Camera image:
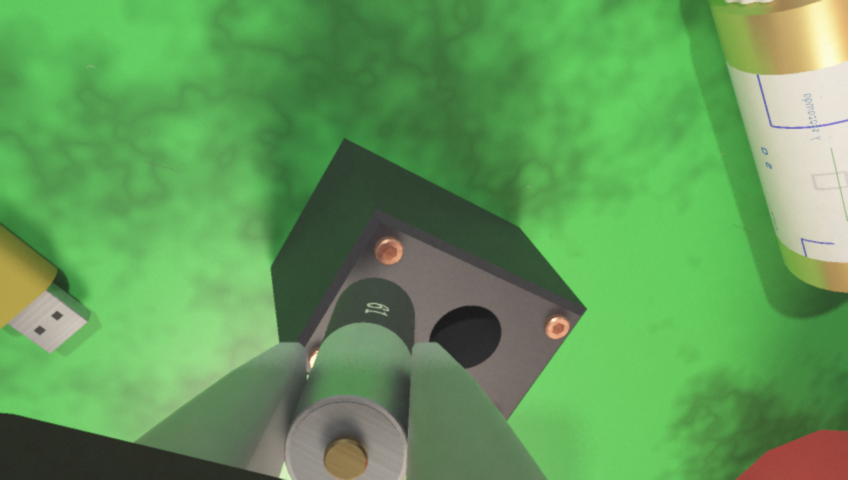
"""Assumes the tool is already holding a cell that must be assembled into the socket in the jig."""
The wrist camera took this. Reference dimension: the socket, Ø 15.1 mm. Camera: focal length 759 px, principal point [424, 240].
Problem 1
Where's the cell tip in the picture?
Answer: [374, 315]
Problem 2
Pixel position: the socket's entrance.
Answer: [465, 338]
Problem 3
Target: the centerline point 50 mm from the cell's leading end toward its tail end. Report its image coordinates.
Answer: [346, 455]
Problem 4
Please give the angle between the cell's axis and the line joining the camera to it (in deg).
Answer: 19°
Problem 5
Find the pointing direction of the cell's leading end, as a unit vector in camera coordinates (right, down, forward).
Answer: [0.00, -0.22, 0.98]
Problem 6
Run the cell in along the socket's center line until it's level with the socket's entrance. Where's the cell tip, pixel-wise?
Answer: [366, 292]
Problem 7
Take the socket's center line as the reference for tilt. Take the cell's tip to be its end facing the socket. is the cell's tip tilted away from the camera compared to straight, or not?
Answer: yes
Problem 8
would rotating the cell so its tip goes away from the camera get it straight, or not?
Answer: no
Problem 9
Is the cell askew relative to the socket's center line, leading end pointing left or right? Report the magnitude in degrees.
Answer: right, 8°
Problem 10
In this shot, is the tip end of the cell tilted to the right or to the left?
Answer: It's tilted to the right.
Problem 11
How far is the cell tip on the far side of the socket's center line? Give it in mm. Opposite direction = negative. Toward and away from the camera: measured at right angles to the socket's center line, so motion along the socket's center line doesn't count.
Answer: -19
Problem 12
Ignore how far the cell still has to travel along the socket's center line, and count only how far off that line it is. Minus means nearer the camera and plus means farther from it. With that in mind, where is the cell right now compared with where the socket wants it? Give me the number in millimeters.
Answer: -19 mm
